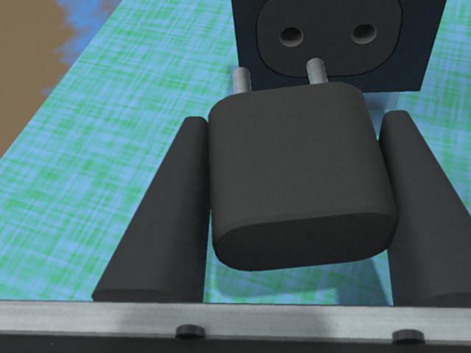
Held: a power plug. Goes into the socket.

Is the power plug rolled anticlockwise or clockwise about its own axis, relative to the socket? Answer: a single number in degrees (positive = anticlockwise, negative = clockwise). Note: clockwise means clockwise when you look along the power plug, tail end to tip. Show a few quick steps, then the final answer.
Across its tip, its midline runs from (232,73) to (322,62)
Matched to the socket, that would run from (232,72) to (322,62)
So it's rolled about 1° anticlockwise
Answer: 1

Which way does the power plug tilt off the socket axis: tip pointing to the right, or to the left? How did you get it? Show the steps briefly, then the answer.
Tip at (277,67)
50 mm back along its center line: (305,240)
If it were straight, that would be at (276,241)
The difference has a component of 28.1 px to the right
At about 5.06 px/mm, that's 28.1 / 5.06 = 5.6 mm
Its tail end leans asin(5.6 / 50) = 6° that way, so its tip points to the left
Answer: left
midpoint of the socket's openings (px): (327,35)
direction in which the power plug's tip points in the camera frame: [-0.06, -0.82, 0.58]
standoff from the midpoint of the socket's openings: 10.6 mm
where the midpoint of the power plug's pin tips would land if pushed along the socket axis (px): (277,40)
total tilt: 6°
